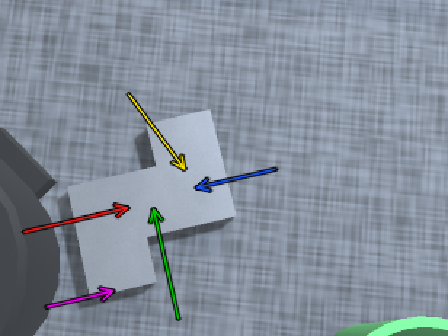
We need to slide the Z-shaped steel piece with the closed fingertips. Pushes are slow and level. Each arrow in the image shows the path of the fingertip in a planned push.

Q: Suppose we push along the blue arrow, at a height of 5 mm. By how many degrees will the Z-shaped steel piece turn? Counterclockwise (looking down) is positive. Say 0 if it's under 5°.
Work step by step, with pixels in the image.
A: The push goes from [275, 169] to [197, 187].
In the image, it goes mostly left.
The center of mass is at [151, 202].
The push's line passes through the center of mass.
Pushing left, through the center of mass, slides it with almost no turn.
Answer: 0
